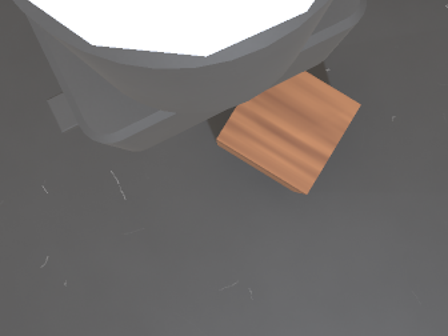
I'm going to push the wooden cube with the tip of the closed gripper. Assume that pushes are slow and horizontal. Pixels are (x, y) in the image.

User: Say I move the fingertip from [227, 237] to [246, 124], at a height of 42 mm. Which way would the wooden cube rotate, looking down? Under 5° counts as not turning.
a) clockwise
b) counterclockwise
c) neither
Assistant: a
